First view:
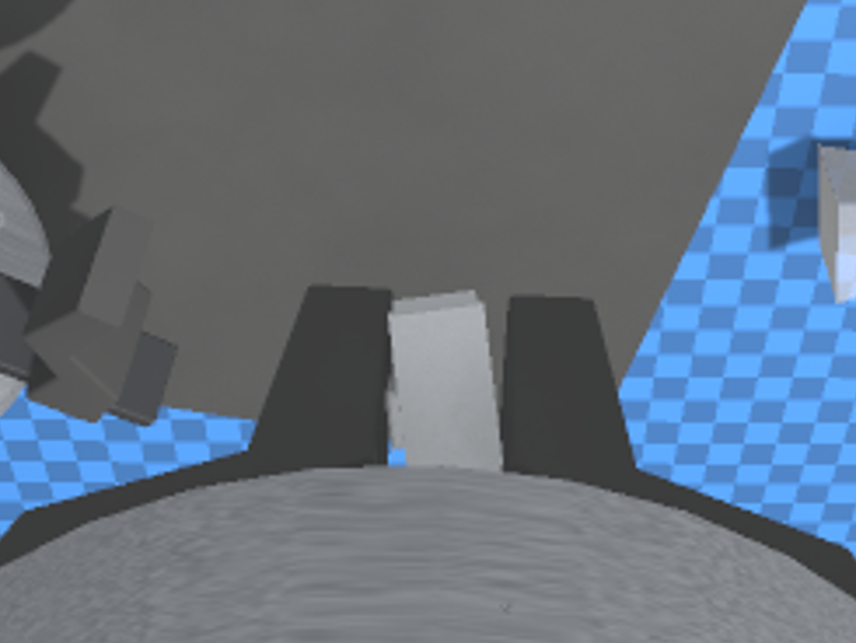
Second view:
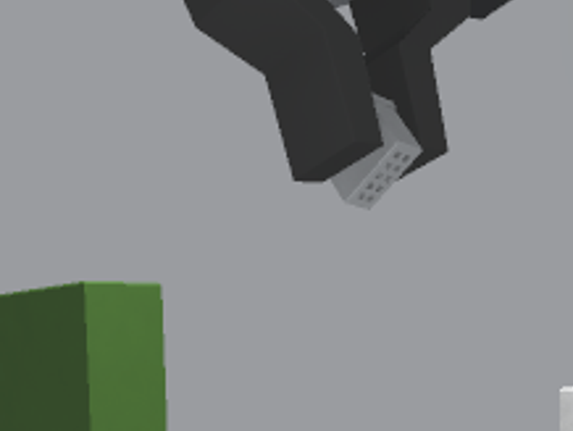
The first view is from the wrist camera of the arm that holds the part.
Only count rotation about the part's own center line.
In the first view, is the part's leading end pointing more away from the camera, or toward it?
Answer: Away

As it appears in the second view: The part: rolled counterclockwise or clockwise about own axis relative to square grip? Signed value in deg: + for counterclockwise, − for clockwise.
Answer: -10

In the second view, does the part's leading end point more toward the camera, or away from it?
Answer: Toward

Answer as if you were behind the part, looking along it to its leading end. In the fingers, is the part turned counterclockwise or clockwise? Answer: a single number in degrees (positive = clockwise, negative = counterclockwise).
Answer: -10
